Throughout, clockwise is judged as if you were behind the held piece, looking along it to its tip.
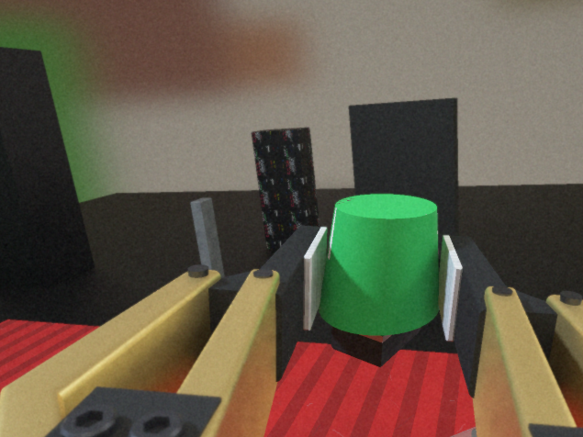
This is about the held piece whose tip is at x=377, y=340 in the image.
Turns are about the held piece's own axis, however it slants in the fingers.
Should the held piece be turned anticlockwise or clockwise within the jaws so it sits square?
Anticlockwise
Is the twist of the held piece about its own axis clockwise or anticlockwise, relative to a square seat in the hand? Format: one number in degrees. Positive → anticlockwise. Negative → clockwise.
-28
